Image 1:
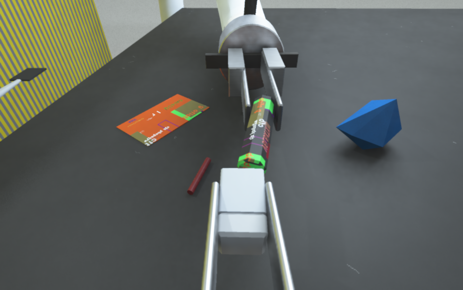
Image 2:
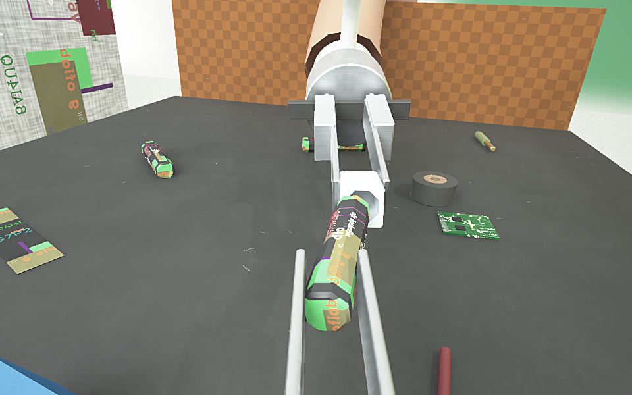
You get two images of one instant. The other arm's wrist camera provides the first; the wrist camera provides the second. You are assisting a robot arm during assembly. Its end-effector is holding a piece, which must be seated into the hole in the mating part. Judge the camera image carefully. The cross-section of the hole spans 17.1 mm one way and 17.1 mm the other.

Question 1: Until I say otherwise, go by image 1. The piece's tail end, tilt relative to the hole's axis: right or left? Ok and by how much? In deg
right, 9°

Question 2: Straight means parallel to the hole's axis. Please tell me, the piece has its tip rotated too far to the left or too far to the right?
Too far to the left.

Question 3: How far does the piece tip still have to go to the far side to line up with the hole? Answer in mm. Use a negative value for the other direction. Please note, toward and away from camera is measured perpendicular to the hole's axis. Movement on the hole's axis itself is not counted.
0.7

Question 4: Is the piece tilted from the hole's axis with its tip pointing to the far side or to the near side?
near side
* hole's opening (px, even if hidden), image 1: (241, 180)
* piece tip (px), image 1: (250, 171)
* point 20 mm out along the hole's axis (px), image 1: (241, 152)
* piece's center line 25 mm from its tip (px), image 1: (256, 143)
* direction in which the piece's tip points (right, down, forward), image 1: [-0.19, 0.61, -0.77]
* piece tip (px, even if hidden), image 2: (352, 209)
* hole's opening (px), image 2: (361, 207)
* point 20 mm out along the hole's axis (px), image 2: (365, 221)
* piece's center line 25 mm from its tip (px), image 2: (345, 235)
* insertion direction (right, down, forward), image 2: [0.04, -0.29, 0.96]
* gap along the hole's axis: 5.5 mm
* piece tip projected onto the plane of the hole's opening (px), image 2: (352, 205)
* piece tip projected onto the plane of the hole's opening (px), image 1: (250, 179)
